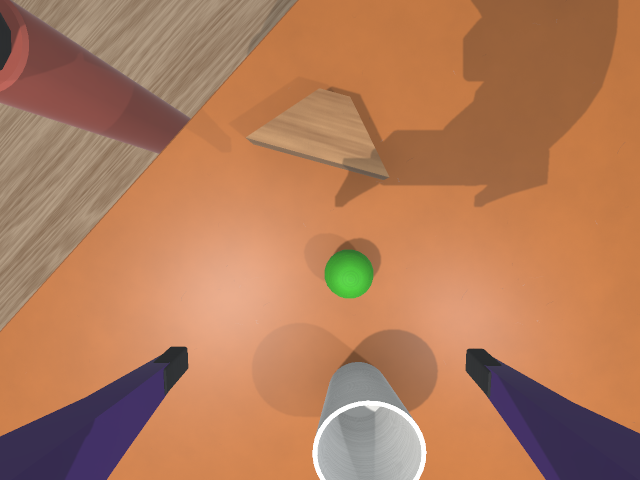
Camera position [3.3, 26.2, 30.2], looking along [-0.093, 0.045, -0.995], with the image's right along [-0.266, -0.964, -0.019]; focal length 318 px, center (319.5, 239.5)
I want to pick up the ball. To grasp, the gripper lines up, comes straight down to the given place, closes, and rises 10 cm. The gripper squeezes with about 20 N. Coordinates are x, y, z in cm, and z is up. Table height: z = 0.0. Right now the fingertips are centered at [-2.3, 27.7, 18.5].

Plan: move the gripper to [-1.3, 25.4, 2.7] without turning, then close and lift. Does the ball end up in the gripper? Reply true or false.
false

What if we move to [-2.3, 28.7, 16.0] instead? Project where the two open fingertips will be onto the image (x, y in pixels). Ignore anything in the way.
[191, 337] and [420, 339]

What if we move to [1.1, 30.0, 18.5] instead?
[103, 292] and [384, 293]
